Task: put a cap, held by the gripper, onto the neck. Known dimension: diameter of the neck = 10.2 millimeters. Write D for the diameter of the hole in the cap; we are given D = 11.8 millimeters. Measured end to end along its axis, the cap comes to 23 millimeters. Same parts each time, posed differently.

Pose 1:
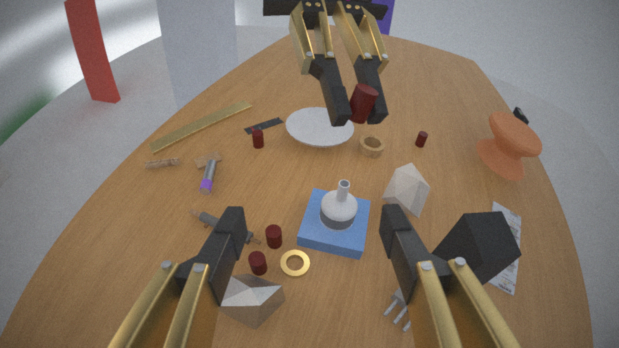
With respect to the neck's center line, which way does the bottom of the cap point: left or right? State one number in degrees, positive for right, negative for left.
-12
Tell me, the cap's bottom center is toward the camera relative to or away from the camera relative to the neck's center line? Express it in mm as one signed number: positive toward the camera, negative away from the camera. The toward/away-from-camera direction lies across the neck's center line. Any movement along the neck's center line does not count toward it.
3.1
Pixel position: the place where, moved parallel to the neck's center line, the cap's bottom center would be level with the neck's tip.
(341, 185)
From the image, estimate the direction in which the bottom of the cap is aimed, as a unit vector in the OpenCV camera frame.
[-0.28, 0.70, 0.66]
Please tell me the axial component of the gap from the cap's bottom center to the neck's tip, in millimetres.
70.2

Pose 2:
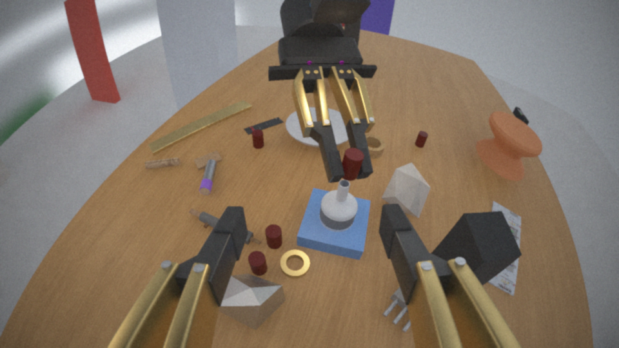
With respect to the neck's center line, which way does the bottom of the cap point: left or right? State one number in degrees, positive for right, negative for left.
-4
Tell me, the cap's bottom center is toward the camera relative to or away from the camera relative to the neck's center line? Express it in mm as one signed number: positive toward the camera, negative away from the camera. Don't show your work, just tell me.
-2.0
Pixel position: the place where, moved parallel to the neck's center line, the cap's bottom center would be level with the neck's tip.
(346, 182)
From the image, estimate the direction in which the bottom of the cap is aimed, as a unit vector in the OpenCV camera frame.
[-0.12, 0.71, 0.70]
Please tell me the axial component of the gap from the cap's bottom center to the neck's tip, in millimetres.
10.1

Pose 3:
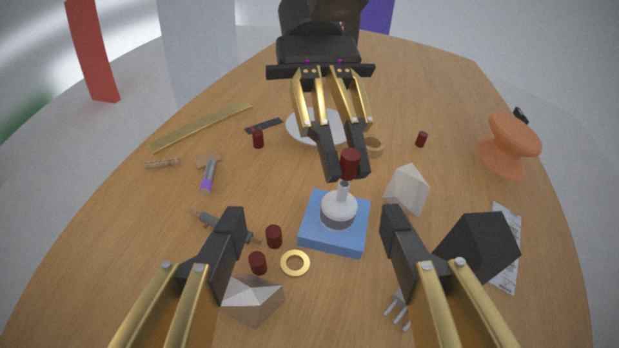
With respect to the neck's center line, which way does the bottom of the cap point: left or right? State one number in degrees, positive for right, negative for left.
0
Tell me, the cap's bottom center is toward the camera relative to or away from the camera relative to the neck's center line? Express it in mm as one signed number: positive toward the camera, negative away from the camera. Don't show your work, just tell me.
0.4
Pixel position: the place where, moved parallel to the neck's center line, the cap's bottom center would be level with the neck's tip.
(344, 183)
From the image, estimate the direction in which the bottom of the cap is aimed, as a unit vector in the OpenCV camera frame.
[-0.05, 0.71, 0.71]
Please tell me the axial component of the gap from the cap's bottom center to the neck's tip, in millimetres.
11.9
